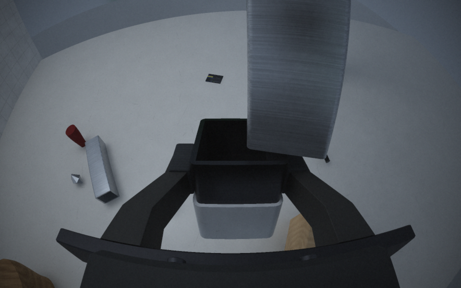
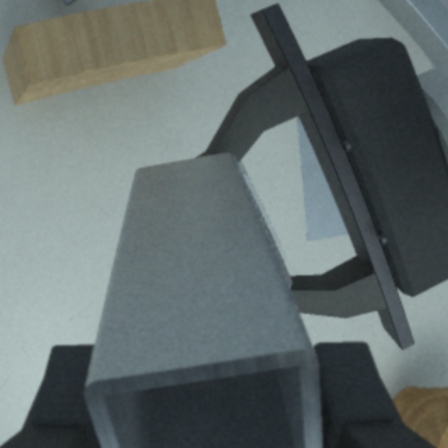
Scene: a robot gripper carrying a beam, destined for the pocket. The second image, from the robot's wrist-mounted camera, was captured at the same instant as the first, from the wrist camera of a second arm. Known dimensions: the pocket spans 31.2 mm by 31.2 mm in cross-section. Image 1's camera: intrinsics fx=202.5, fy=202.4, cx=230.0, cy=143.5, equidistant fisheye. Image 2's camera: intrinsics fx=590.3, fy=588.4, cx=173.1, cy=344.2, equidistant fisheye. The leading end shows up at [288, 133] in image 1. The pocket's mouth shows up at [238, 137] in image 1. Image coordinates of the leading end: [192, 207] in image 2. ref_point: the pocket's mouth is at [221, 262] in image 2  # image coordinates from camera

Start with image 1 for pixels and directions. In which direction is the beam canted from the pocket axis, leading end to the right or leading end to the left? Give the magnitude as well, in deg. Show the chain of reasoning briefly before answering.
Leading end at [288, 133]
30 mm back along its center line: [295, 61]
If it were straight, that would be at [298, 61]
The difference has a component of 2.6 px to the left
At about 2.74 px/mm, that's 2.6 / 2.74 = 0.9 mm
Its back end leans asin(0.9 / 30) = 2° that way, so its leading end points to the right
Answer: 2° right

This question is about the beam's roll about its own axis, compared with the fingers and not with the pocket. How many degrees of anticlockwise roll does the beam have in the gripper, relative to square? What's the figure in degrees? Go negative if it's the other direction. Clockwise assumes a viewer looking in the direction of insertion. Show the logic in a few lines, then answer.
Across its leading end, its midline runs from [253, 129] to [323, 138]
Square in the fingers, that would run from [255, 126] to [323, 141]
So it's rolled about 9° anticlockwise
Answer: 9

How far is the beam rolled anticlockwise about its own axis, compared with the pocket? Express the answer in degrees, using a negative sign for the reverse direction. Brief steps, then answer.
Across its leading end, its midline runs from [253, 129] to [323, 138]
Matched to the pocket, that would run from [253, 134] to [320, 132]
So it's rolled about 17° clockwise
Answer: -17
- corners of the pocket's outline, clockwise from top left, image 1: [204, 120], [269, 120], [283, 160], [195, 160]
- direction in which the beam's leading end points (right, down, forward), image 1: [0.03, 0.83, 0.55]
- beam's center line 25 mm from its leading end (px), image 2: [195, 237]
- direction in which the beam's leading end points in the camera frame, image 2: [0.00, -0.52, 0.85]
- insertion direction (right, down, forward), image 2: [0.02, -0.49, 0.87]
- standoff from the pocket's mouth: 2.1 mm
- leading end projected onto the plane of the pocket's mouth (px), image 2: [192, 205]
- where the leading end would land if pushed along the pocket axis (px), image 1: [287, 137]
